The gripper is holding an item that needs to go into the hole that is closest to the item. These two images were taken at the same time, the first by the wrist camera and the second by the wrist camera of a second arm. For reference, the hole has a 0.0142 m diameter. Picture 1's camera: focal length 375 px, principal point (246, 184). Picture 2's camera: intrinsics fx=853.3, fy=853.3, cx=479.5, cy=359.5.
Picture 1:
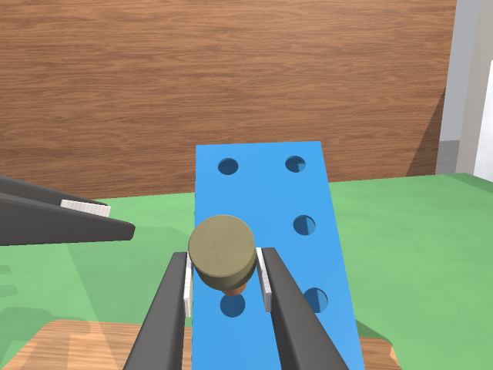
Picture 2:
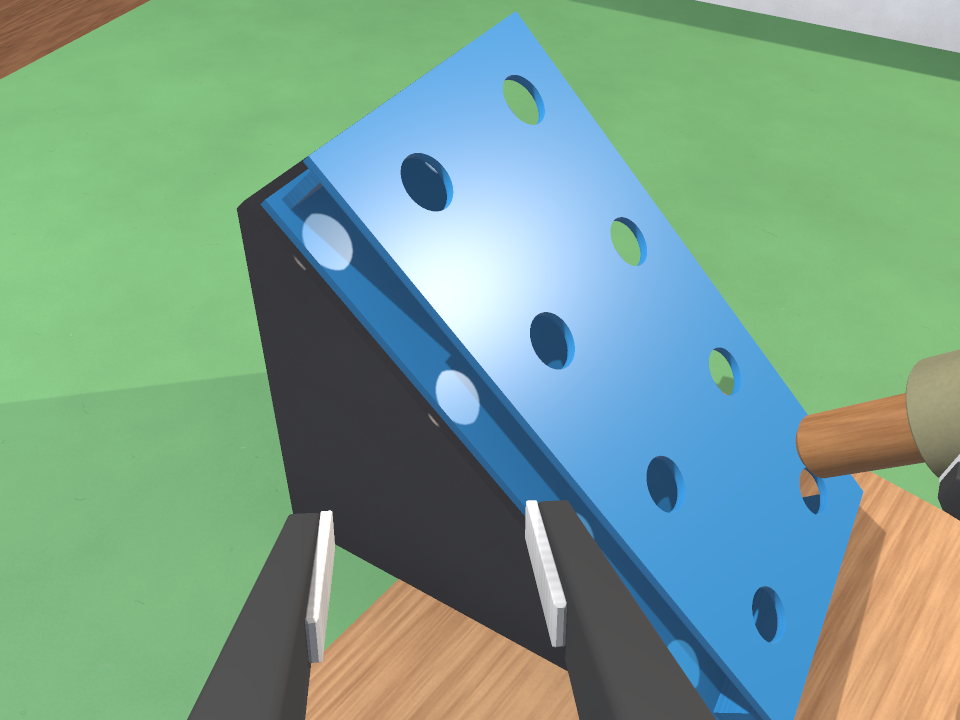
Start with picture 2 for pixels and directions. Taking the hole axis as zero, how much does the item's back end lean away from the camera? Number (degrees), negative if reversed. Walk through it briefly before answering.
Tip at (810, 447)
30 mm back along its center line: (951, 420)
If it were straight, that would be at (954, 413)
The difference has a component of 4.8 px nearer to the camera
At about 2.22 px/mm, that's 4.8 / 2.22 = 2.2 mm
Its back end leans asin(2.2 / 30) = 4° that way, so its tip points further from the camera
Answer: -4
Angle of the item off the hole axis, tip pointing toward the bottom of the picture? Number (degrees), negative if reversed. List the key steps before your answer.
Tip at (810, 447)
30 mm back along its center line: (951, 420)
If it were straight, that would be at (954, 413)
The difference has a component of 6.1 px toward the bottom of the picture
At about 5.5 px/mm, that's 6.1 / 5.5 = 1.1 mm
Its back end leans asin(1.1 / 30) = 2° that way, so its tip points toward the top of the picture
Answer: -2
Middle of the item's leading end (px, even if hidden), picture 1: (232, 282)
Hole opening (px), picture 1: (232, 304)
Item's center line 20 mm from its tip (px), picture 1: (228, 267)
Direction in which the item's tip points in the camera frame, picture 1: [0.06, 0.53, 0.85]
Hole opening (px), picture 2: (666, 484)
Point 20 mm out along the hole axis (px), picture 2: (733, 468)
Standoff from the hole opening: 39.7 mm
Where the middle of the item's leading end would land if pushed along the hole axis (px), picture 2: (667, 481)
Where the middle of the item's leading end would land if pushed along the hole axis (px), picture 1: (234, 304)
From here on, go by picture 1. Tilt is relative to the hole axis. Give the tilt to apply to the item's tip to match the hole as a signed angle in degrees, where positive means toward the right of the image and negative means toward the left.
-5°
